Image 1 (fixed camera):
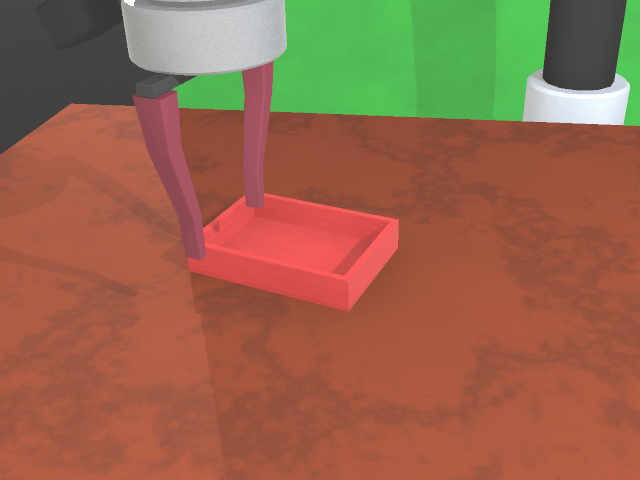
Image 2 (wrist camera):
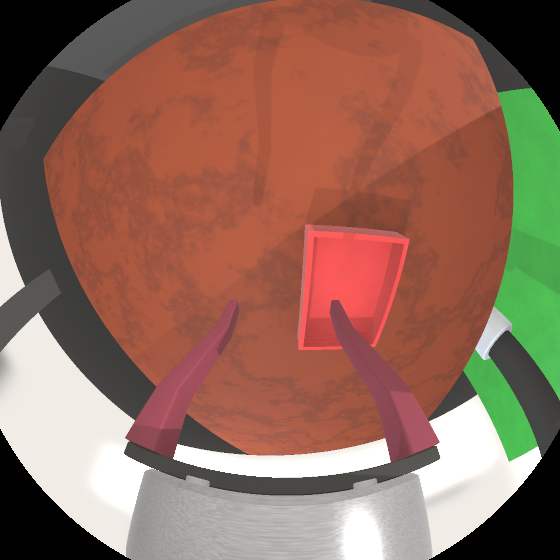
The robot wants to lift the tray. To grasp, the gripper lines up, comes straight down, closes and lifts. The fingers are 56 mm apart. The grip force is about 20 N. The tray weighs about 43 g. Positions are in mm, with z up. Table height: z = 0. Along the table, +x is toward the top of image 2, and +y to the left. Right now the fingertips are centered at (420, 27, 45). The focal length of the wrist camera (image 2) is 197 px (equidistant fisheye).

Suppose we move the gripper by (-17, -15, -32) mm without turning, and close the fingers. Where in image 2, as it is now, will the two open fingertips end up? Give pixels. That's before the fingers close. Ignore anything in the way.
(268, 301) and (338, 301)

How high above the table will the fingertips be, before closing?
13 mm

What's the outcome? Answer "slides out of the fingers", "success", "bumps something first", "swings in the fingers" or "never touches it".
success

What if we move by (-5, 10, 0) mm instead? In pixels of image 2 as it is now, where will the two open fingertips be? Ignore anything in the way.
(224, 312) and (313, 313)

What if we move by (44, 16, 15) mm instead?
(191, 246) and (313, 244)

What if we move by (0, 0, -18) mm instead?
(244, 290) and (325, 291)

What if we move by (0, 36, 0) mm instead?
(186, 303) and (270, 306)
